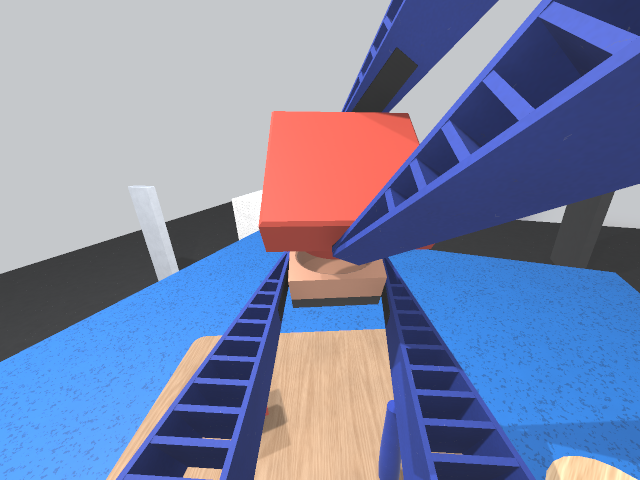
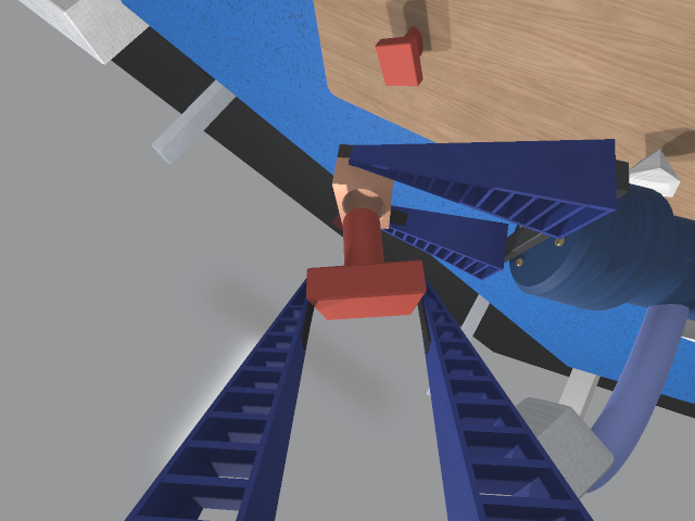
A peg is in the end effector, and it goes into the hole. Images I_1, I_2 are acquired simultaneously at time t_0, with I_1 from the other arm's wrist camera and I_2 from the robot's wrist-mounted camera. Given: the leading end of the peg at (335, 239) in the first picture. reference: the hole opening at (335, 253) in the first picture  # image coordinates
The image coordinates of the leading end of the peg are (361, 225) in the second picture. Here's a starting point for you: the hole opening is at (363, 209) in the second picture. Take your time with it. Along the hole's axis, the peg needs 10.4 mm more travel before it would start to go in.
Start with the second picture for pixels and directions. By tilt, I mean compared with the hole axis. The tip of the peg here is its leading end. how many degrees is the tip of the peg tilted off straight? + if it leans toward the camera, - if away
-3°
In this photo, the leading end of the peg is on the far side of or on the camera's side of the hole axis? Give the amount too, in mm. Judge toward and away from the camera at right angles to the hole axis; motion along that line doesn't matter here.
0 mm
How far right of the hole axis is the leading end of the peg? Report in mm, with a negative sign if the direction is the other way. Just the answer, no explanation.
0
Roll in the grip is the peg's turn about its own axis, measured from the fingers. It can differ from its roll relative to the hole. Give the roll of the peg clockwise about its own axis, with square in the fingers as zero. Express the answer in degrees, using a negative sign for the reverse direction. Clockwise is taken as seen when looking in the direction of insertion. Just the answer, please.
-2
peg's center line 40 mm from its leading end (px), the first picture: (345, 176)
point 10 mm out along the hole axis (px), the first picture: (336, 240)
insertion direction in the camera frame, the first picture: [0.00, 0.68, 0.73]
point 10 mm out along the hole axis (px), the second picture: (361, 224)
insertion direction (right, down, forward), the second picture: [0.13, -0.93, 0.33]
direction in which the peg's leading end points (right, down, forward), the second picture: [-0.05, -0.93, 0.37]
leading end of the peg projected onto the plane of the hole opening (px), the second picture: (363, 209)
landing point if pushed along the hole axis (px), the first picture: (335, 253)
